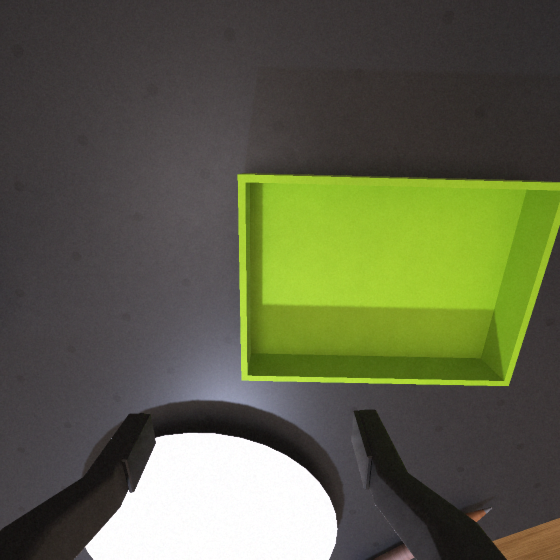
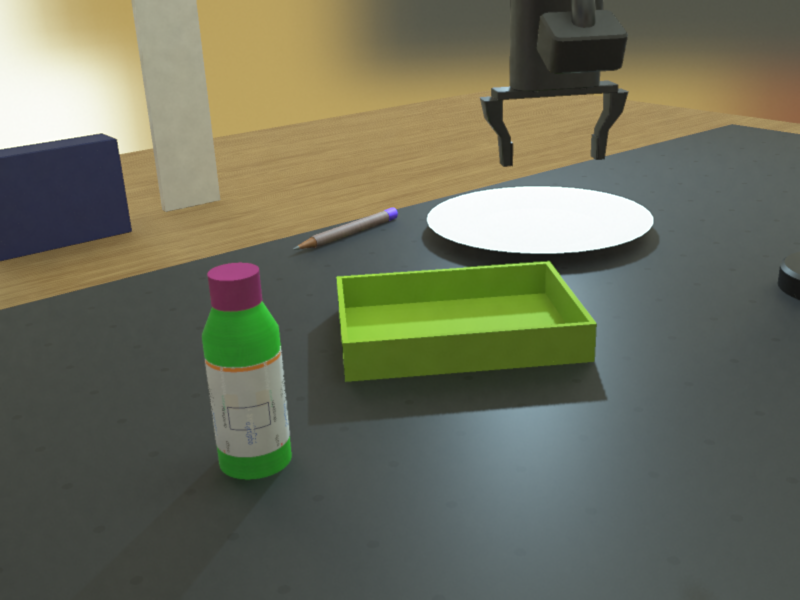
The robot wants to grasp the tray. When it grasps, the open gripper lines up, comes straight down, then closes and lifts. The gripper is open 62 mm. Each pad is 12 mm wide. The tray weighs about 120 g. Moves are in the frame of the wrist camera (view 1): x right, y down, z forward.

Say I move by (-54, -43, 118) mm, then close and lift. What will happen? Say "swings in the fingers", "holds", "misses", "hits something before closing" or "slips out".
hits something before closing

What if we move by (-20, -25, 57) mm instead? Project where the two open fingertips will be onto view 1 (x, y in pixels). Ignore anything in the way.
(158, 324) and (284, 322)

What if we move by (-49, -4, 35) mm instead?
(69, 379) and (217, 377)
